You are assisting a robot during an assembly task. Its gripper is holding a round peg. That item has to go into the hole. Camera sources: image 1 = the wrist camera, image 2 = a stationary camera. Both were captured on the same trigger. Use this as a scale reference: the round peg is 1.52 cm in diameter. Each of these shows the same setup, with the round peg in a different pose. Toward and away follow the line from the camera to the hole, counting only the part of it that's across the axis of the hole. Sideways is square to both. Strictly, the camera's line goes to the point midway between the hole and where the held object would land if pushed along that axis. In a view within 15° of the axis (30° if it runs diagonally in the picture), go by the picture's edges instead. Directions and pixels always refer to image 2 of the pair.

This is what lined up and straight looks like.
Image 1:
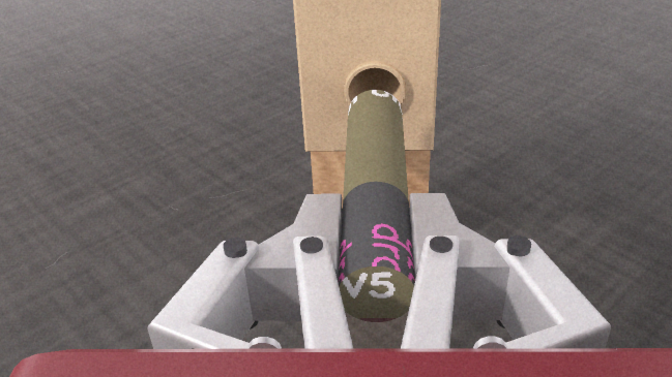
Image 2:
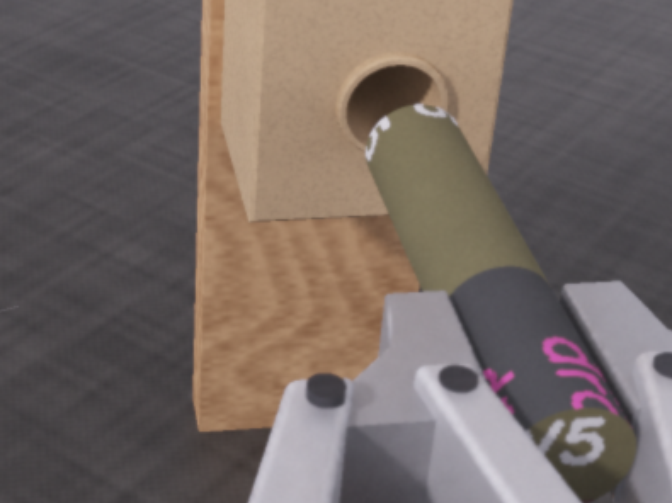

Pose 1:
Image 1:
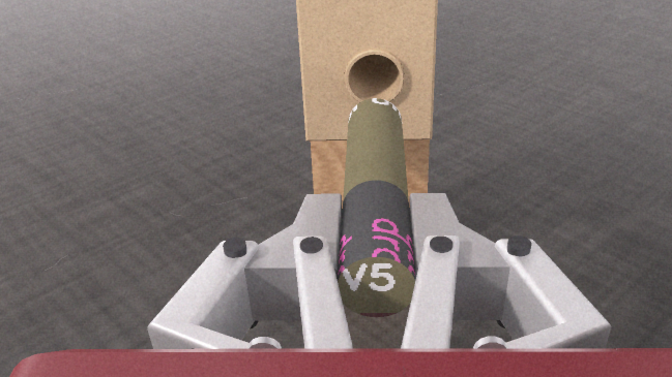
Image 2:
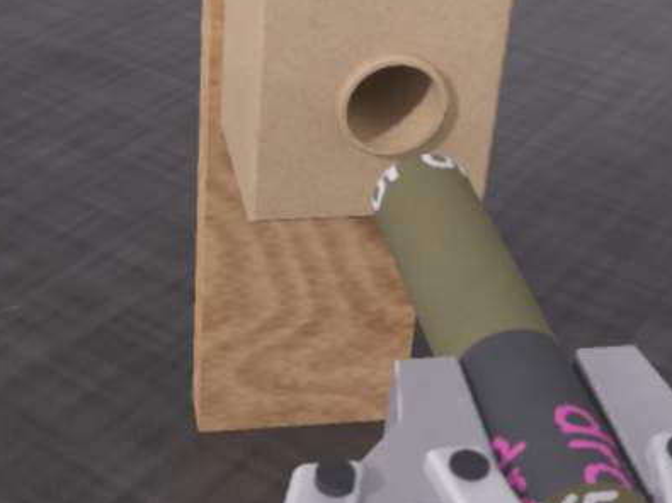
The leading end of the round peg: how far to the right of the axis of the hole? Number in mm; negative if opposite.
-2.3

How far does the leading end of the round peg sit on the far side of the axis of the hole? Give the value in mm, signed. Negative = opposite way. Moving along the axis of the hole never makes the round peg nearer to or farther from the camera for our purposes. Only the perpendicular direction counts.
4.7
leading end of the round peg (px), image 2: (421, 197)
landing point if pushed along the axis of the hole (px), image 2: (391, 136)

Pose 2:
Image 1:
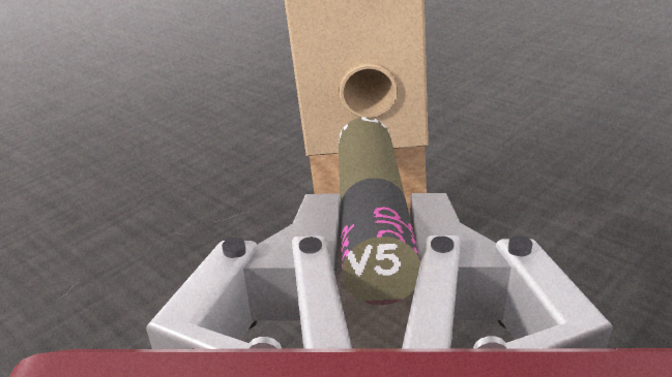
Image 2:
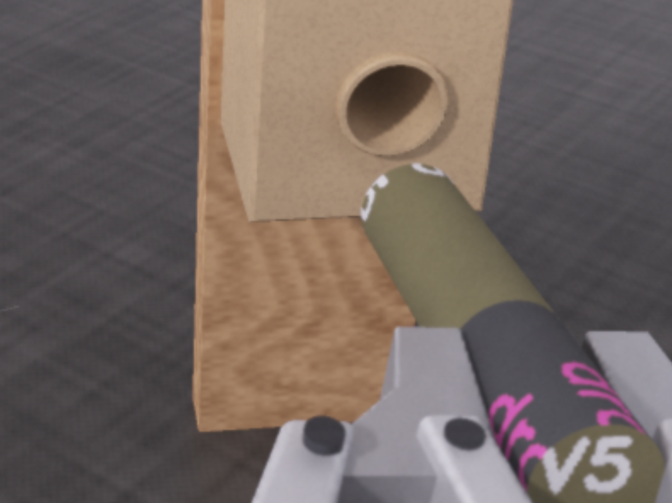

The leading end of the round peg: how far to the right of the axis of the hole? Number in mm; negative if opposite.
-4.6

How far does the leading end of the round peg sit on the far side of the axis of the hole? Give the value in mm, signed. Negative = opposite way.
3.4
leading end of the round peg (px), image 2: (410, 210)
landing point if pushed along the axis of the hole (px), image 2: (376, 136)
